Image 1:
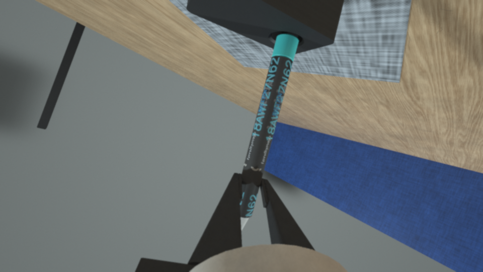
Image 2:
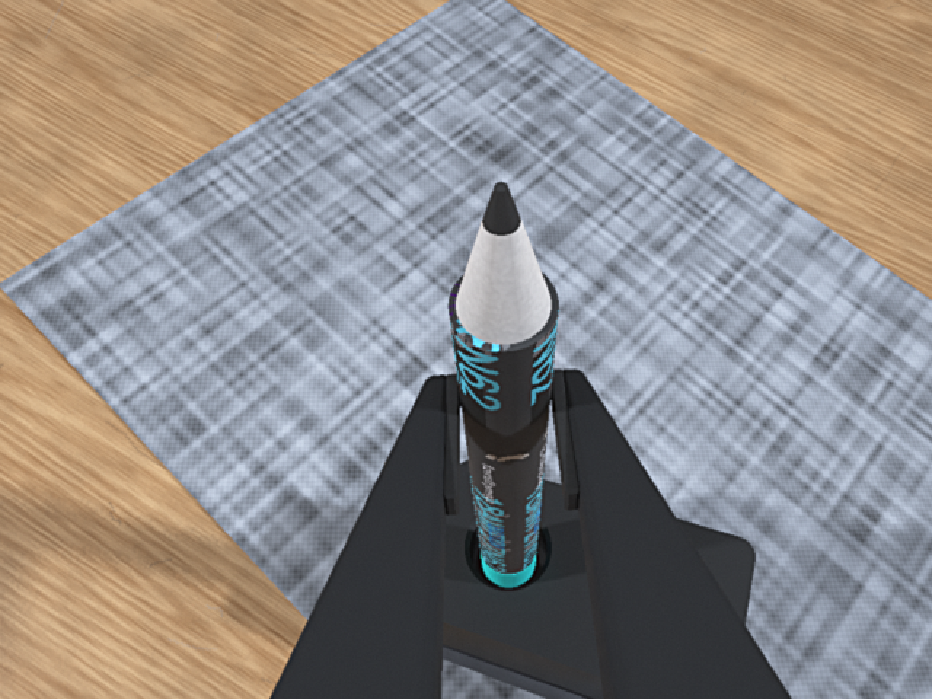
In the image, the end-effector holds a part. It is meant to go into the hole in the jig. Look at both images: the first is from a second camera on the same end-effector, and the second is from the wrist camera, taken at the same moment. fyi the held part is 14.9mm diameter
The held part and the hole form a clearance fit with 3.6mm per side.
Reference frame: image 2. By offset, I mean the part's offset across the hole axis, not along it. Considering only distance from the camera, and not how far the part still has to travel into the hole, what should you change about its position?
Move it farther from the camera

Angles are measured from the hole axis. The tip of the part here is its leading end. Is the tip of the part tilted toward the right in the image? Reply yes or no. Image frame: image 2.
no

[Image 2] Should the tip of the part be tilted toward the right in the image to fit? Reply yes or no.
yes

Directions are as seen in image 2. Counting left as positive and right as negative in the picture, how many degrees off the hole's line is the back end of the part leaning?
-2°
